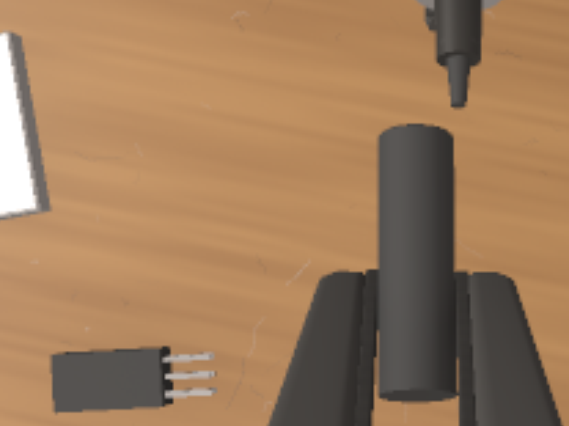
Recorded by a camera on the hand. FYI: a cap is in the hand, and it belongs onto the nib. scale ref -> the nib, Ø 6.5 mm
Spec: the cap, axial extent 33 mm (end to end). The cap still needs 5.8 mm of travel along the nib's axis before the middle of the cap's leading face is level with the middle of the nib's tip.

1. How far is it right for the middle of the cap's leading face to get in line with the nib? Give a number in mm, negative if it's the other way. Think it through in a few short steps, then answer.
Leading end at (416, 136), nib at (458, 105)
Gap along the axis ≈ 5.8 mm
Pushed straight on, it lands at (416, 93)
Its miss has a component of 42.2 px left
Scale that way ≈ 7.82 px/mm
Offset = 42.2 / 7.82 = 5.4 mm
So: +5.4
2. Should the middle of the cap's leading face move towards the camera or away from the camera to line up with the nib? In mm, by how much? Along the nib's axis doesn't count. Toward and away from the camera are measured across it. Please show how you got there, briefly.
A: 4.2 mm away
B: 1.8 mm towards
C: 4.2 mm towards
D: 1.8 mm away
Leading end at (416, 136), nib at (458, 105)
Gap along the axis ≈ 5.8 mm
Pushed straight on, it lands at (416, 93)
Its miss has a component of 12.2 px towards the camera
Scale that way ≈ 2.89 px/mm
Offset = 12.2 / 2.89 = 4.2 mm
So: A
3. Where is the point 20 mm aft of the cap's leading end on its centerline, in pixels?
(416, 291)
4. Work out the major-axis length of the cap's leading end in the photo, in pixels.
75
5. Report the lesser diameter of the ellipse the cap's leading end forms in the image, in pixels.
26
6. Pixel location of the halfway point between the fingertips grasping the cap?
(417, 285)
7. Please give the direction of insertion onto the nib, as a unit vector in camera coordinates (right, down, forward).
[0.00, -0.97, 0.26]
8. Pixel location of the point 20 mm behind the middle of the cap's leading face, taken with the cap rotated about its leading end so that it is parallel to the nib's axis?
(414, 291)
